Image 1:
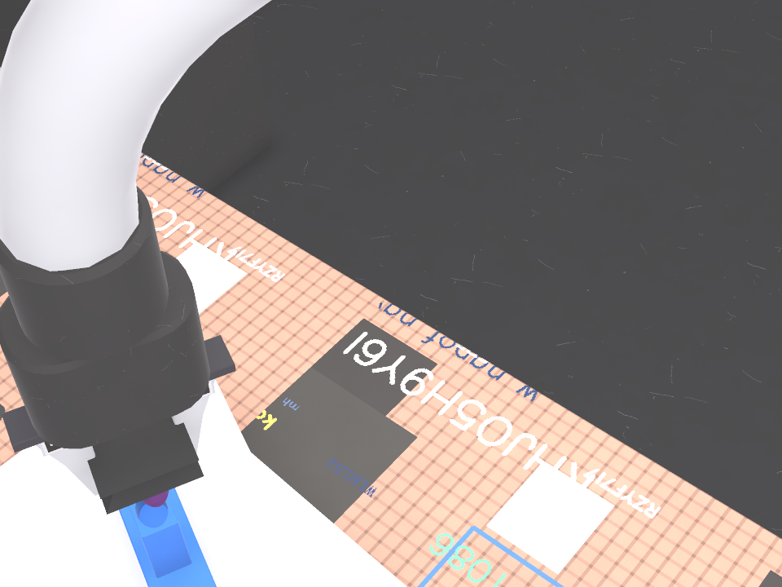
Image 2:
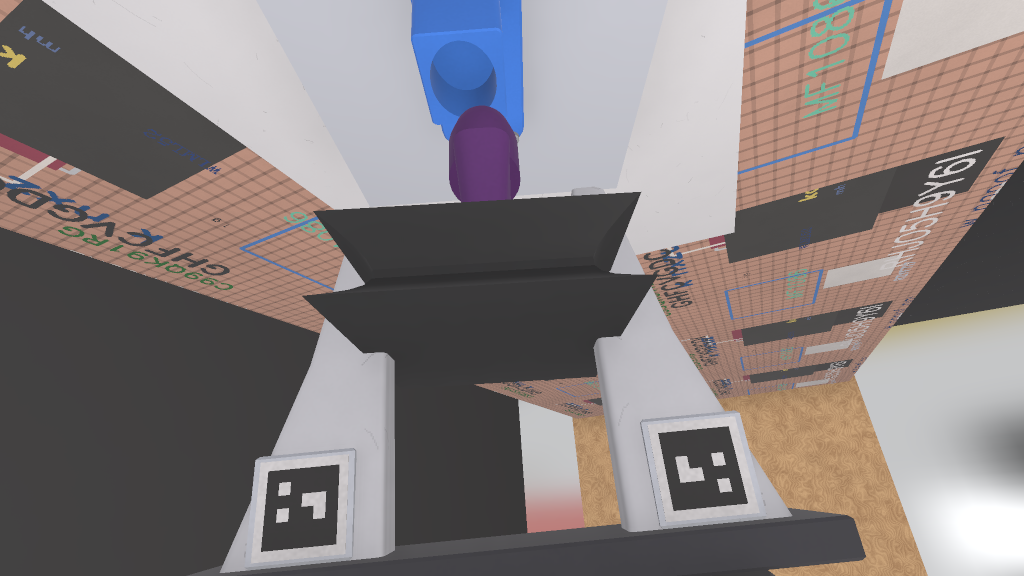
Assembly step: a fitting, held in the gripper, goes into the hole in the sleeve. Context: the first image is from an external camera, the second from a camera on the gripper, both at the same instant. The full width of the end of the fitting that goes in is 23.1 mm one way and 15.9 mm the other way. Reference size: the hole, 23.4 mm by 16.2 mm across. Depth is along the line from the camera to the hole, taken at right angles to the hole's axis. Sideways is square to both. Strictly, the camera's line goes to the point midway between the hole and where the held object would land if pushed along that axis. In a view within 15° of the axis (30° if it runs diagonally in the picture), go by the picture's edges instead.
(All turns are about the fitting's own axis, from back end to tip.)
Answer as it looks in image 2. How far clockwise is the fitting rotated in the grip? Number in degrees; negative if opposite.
1.0
